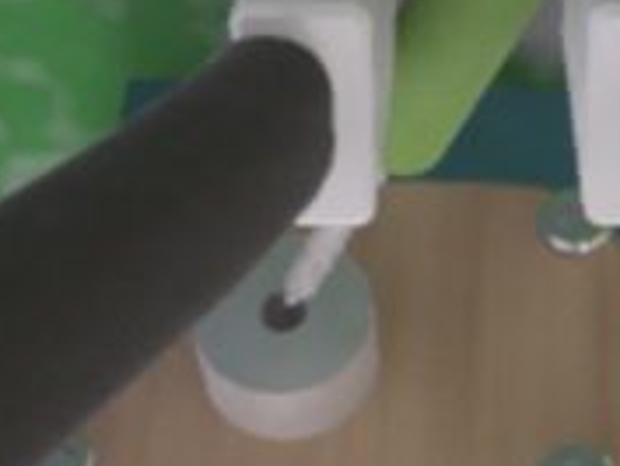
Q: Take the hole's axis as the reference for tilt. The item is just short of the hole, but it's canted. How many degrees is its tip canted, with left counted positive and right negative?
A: +19.7°
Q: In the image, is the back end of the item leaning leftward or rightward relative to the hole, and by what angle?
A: Rightward, 19.7°
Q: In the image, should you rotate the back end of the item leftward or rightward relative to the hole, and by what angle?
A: Leftward, 19.7°
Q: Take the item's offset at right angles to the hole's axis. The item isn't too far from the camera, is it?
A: No, it isn't.
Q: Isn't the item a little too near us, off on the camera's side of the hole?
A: Yes
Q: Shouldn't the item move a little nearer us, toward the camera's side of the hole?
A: No
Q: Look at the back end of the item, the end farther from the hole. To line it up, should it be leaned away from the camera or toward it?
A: Away
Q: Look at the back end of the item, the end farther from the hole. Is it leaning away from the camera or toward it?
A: Toward it
